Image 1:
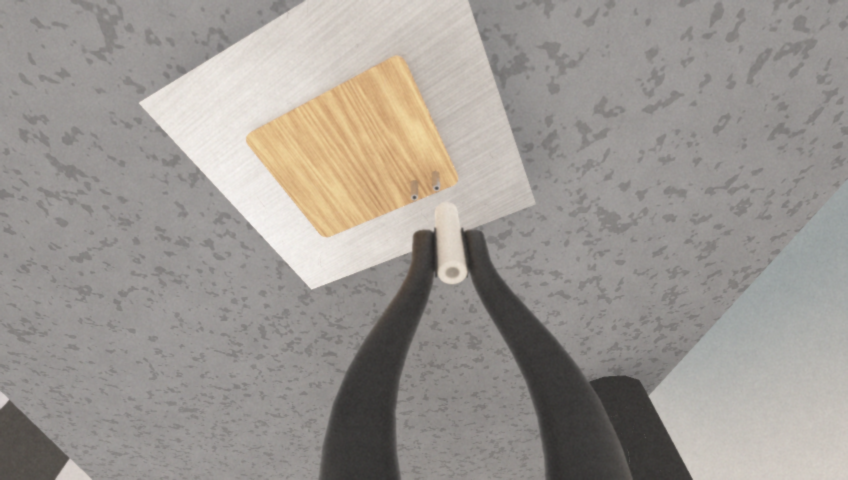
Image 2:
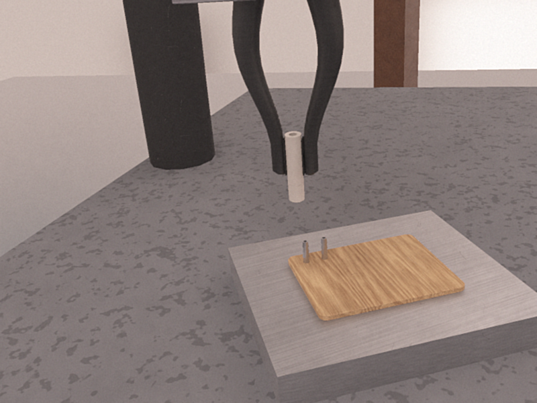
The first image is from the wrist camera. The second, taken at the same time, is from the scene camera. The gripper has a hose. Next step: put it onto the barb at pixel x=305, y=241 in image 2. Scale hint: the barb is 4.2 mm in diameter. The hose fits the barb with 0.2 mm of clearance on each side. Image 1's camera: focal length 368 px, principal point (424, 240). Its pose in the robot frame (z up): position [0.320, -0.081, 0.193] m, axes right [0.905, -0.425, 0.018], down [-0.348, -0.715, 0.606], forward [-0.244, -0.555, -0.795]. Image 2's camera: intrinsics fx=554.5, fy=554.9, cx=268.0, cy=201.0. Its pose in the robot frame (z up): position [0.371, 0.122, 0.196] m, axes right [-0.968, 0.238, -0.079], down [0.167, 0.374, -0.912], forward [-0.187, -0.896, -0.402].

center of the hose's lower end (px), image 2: (296, 198)

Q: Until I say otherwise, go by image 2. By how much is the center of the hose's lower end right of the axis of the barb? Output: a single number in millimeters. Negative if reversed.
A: -3.3

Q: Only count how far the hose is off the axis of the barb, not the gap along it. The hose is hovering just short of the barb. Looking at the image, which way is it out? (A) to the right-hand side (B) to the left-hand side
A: B

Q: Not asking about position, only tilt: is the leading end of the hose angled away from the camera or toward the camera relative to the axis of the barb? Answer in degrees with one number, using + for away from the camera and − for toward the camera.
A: 5
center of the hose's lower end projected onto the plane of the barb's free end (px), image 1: (441, 175)
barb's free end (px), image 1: (436, 188)
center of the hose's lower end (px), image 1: (446, 211)
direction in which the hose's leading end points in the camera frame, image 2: [0.08, 0.88, 0.47]

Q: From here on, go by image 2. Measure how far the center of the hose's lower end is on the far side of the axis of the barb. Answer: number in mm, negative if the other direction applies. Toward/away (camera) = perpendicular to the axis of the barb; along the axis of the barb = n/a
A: -6.2
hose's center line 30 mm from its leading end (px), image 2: (293, 150)
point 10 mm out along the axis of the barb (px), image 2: (304, 226)
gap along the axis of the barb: 30.9 mm
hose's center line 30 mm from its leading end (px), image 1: (450, 255)
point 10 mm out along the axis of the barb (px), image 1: (437, 199)
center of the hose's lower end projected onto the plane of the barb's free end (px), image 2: (299, 246)
